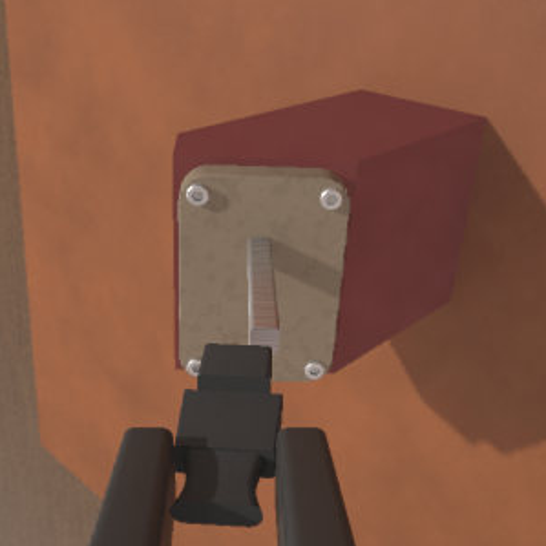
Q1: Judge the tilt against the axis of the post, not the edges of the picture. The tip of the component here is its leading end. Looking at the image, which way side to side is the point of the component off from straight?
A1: Right
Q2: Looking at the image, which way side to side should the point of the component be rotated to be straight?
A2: Left
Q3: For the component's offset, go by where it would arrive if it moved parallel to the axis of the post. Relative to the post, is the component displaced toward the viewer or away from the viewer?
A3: Toward the viewer
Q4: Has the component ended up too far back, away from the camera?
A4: No
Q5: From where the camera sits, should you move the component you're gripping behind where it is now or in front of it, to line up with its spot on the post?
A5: Behind
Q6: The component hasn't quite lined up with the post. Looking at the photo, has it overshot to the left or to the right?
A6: It has overshot to the left.
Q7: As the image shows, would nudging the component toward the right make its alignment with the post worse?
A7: No
